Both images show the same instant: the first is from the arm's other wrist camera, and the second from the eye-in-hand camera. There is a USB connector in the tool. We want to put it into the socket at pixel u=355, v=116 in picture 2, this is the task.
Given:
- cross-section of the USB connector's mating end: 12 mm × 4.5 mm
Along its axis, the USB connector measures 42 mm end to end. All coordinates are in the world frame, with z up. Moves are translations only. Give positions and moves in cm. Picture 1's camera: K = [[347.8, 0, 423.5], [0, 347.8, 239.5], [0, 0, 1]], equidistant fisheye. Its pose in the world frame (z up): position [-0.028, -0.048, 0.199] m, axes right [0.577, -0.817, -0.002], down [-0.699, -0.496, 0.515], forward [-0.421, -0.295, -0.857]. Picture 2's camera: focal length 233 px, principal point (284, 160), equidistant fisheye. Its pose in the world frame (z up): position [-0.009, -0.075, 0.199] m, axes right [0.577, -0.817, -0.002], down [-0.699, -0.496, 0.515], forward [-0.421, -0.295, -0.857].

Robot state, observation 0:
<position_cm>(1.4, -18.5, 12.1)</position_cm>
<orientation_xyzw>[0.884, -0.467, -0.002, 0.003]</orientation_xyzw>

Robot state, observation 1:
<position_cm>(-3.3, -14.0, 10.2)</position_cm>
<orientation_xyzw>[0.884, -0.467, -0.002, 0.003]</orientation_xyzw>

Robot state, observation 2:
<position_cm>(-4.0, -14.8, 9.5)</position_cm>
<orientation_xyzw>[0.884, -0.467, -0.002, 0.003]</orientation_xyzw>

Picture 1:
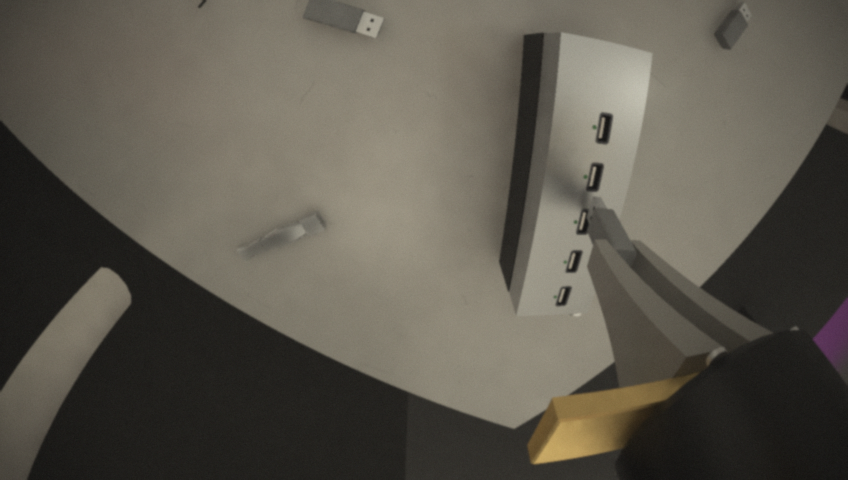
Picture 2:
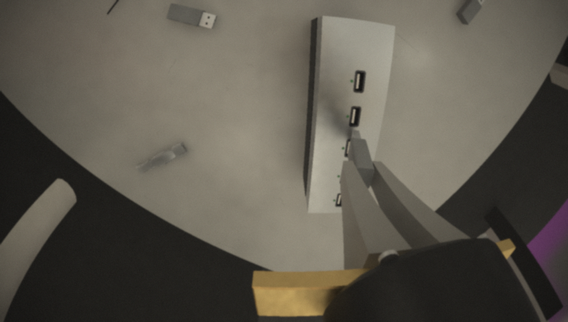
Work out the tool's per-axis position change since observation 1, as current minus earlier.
(-0.7, -0.8, -0.7)
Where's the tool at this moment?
(-4.0, -14.8, 9.5)
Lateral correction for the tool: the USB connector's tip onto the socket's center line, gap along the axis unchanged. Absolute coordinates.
(-2.9, -14.0, 9.5)
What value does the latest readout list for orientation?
[0.884, -0.467, -0.002, 0.003]
